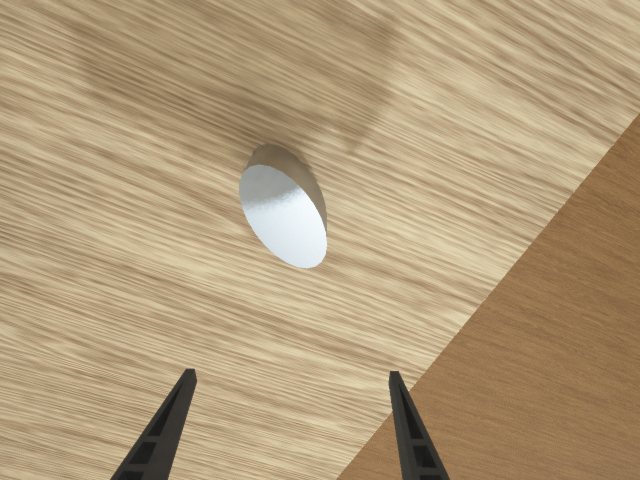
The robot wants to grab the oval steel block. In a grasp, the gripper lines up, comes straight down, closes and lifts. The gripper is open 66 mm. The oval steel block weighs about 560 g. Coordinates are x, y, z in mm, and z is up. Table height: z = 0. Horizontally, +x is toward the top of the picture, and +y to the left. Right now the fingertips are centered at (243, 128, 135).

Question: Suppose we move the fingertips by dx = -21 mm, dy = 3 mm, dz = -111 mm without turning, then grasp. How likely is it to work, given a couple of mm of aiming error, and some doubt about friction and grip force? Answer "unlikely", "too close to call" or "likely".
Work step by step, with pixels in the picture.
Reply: Open fingertips: (246, 253) and (355, 254)
Their height above the table: 24 mm
Way in: clear.
The fingers overlap it by 12 mm from their tips.
They meet a corner or a slope.
That's too steep for friction to hold.
Answer: unlikely

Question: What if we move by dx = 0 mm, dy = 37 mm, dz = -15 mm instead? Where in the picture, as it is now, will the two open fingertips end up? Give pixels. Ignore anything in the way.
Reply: (108, 342) and (284, 344)

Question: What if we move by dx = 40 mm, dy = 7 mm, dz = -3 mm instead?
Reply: (154, 273) and (374, 275)

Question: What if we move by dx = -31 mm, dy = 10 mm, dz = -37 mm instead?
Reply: (206, 358) and (350, 360)
